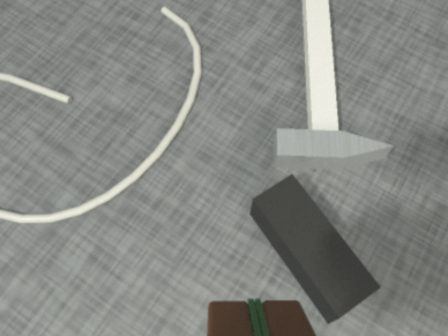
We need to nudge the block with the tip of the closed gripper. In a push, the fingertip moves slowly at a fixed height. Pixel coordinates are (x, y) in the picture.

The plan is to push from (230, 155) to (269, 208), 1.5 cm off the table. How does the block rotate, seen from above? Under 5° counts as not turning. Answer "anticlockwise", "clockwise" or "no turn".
no turn
